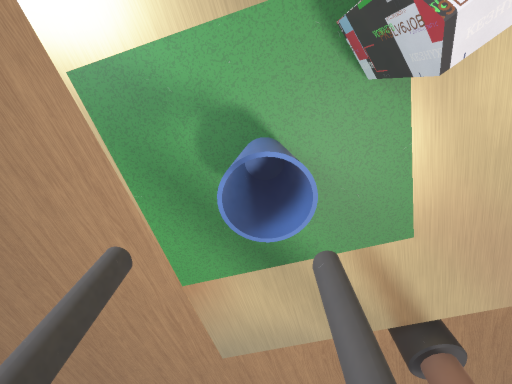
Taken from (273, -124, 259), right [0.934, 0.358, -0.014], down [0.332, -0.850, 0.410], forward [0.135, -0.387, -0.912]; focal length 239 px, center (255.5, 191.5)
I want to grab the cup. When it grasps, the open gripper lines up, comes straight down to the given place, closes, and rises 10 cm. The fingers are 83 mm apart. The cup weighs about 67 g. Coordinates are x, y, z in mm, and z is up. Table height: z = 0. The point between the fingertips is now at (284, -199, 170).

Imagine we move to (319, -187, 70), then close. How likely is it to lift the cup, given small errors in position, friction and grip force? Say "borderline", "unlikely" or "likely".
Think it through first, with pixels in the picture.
Open fingertips: (234, 181) and (332, 183)
Their height above the table: 70 mm
Way in: a finger hits the cup at (219, 191).
Answer: unlikely

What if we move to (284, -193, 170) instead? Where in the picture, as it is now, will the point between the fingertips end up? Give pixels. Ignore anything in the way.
(226, 249)

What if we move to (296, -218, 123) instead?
(241, 238)

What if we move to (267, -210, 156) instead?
(190, 247)

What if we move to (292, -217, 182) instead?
(223, 311)
